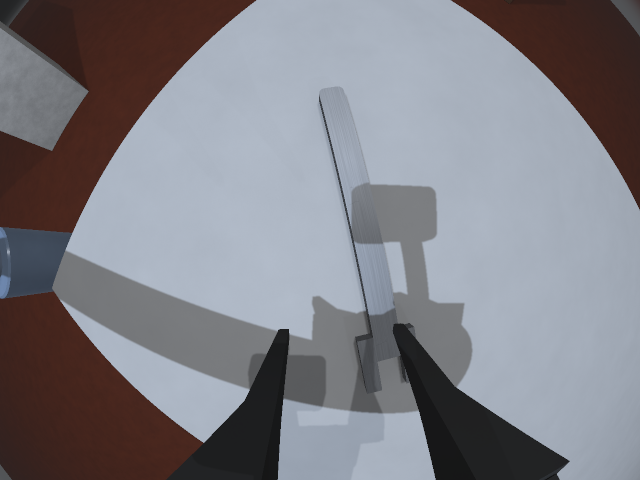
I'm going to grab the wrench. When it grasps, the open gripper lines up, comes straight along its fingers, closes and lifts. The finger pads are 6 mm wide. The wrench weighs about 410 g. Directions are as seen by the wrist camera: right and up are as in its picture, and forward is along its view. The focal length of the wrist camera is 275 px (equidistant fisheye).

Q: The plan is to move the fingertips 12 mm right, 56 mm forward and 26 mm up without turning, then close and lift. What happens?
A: It's held firmly, and lifts cleanly.

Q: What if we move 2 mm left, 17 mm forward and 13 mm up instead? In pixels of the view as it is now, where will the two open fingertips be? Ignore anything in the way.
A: (287, 298) and (381, 294)

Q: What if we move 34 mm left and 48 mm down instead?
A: (231, 406) and (323, 409)

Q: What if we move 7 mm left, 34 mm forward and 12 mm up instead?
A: (283, 293) and (368, 290)

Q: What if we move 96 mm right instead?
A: (471, 323) and (536, 310)

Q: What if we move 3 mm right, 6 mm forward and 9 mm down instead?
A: (297, 344) and (395, 338)

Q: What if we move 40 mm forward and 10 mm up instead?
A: (295, 295) and (377, 292)

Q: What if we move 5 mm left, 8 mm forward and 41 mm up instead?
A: (279, 246) and (381, 243)

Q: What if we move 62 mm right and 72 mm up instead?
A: (416, 183) and (498, 186)
